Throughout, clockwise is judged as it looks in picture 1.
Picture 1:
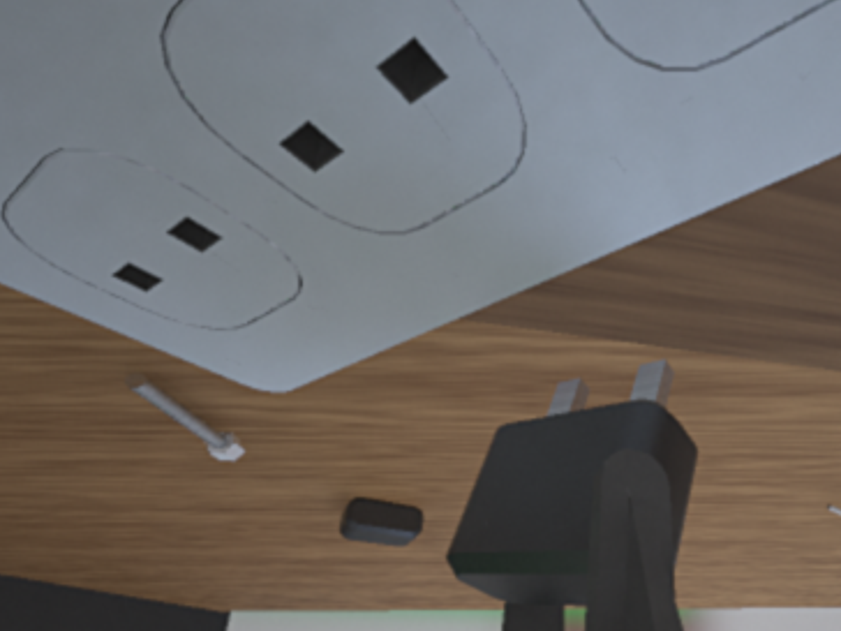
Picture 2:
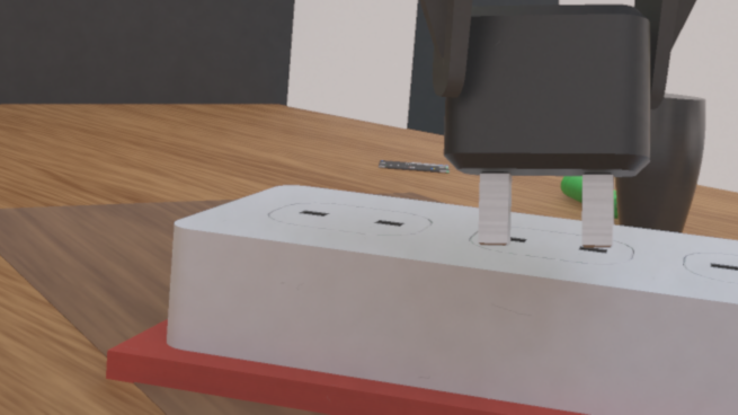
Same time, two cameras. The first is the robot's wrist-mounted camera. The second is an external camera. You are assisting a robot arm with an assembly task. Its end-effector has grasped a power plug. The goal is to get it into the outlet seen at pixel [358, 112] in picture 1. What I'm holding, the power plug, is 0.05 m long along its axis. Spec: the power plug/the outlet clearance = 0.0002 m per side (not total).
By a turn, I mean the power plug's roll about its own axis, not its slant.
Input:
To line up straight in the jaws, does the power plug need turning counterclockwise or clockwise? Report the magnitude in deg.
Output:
Counterclockwise, 30.6 deg
